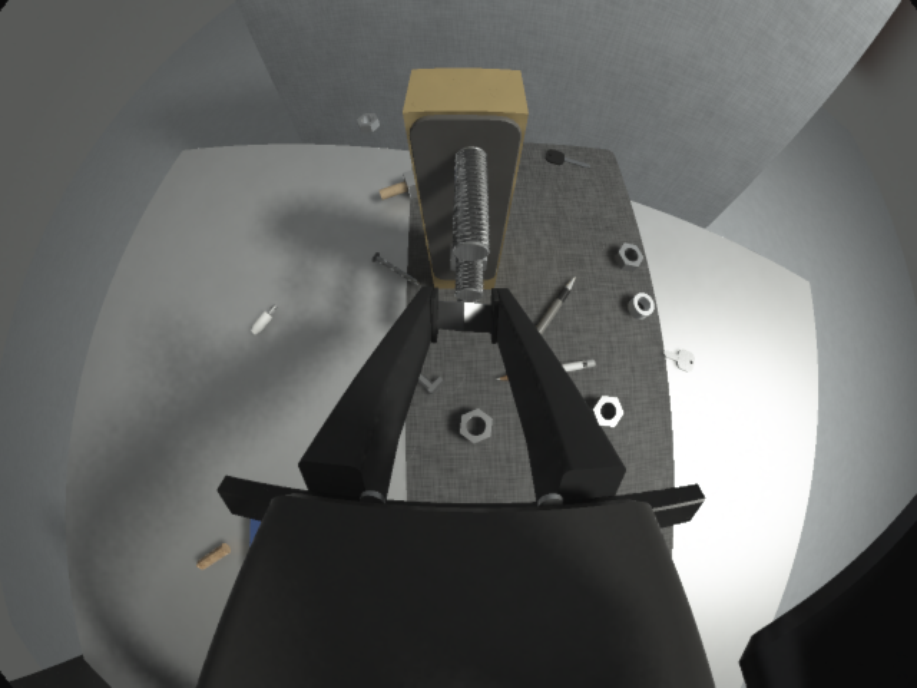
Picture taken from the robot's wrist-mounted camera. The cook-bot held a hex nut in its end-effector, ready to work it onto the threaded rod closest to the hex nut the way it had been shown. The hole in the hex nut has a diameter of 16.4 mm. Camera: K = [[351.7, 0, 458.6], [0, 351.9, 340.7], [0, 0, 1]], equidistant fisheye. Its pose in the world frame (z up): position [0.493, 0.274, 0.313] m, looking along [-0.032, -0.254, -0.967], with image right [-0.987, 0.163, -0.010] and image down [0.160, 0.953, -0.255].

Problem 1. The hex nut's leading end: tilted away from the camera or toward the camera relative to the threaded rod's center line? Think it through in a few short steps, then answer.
If it were straight, the hex nut would be seen about 69° from end-on
It's seen about 89° from end-on
Its back end leans 89 - 69 = 20° away from the camera, so its leading end points toward the camera
Answer: Toward

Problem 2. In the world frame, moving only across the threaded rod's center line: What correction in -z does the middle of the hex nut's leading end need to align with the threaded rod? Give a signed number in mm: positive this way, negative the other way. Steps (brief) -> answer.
Move right ≈ 1.7 mm, along [-0.98, 0.18, 0.01]
Move away from the camera ≈ 13.0 mm, along [-0.01, 0.00, -1.00]
z: 1.7 × 0.01 + 13.0 × -1.0 = -13.0 mm
Answer: +13.0

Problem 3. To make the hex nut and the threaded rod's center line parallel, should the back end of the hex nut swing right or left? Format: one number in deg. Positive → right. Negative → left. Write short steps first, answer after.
Leading end at [465, 302]
10 mm back along its center line: [464, 322]
If it were straight, that would be at [465, 321]
The difference has a component of 1.3 px left
At about 2.02 px/mm, that's 1.3 / 2.02 = 0.6 mm
Its back end leans asin(0.6 / 10) = 3° that way, so its leading end points right
Answer: +3

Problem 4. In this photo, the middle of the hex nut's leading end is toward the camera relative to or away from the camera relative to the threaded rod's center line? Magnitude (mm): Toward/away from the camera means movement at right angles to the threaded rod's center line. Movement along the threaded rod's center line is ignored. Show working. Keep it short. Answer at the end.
Leading end at [465, 302], threaded rod at [469, 295]
Gap along the axis ≈ 9.1 mm
Pushed straight on, it lands at [465, 286]
Its miss has a component of 9.7 px toward the camera
Scale that way ≈ 0.74 px/mm
Offset = 9.7 / 0.74 = 13.1 mm
Answer: Toward, 13.1 mm

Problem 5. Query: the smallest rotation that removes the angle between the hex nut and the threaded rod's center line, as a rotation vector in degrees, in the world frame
[19, -4, 4]

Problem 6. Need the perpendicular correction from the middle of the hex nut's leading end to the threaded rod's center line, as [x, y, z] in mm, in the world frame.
[-1.8, 0.3, -13.0]

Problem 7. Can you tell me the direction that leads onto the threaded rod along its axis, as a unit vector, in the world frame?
[-0.18, -0.98, 0.00]

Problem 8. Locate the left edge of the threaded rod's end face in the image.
[455, 295]

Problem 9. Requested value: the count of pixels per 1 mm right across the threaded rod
1.8

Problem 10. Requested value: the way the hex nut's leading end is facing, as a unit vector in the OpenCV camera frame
[0.08, -0.99, -0.08]

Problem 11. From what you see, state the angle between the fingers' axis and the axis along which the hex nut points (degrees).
68°
